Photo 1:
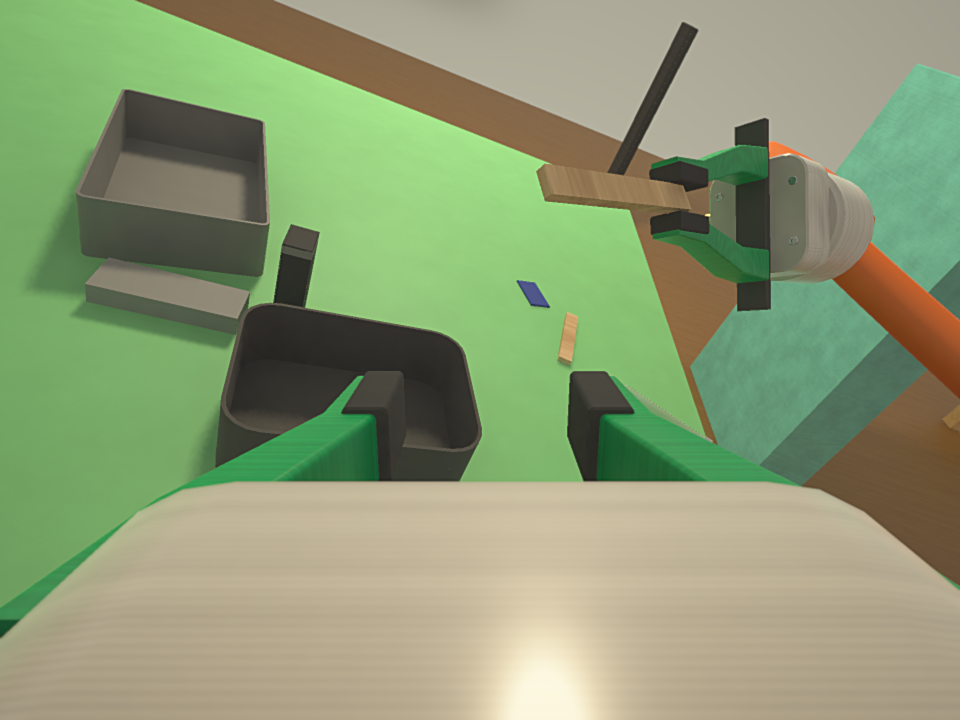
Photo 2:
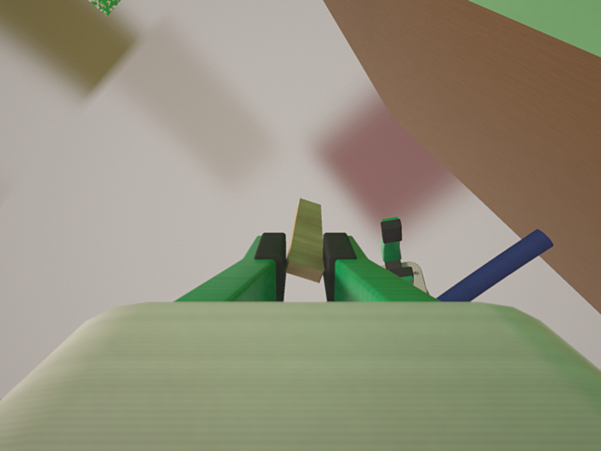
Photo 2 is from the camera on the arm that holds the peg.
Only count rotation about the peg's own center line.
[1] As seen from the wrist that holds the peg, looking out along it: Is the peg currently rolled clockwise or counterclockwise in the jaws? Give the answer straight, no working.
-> clockwise
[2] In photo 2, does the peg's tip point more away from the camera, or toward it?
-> away
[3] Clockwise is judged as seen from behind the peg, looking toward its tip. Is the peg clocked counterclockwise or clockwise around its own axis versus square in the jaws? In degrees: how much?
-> 18° clockwise
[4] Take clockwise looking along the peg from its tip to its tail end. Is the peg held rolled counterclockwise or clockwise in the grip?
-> counterclockwise
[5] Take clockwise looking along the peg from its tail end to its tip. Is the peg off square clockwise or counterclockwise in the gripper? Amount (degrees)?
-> 18° clockwise
